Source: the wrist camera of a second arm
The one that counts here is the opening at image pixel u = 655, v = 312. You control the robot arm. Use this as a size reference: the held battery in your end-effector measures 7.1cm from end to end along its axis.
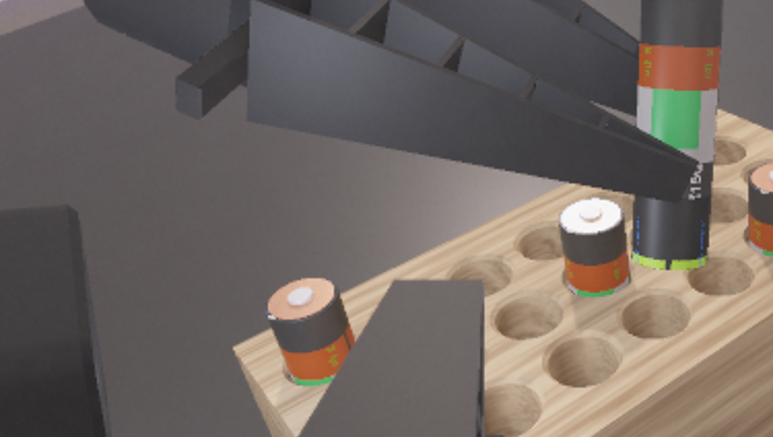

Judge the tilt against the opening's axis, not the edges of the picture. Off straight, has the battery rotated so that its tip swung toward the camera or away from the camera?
Toward the camera

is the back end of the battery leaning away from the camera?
yes

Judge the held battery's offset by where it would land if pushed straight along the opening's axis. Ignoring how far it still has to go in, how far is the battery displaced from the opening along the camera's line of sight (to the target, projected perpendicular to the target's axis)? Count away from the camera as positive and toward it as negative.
-14.7 mm

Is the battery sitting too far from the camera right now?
No

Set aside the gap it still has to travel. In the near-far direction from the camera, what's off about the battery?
It's too near the camera.

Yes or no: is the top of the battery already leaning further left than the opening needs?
no

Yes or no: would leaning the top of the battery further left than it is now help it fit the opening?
yes

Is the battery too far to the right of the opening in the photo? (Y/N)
Y

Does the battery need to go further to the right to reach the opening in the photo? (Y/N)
N

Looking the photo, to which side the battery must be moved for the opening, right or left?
Left
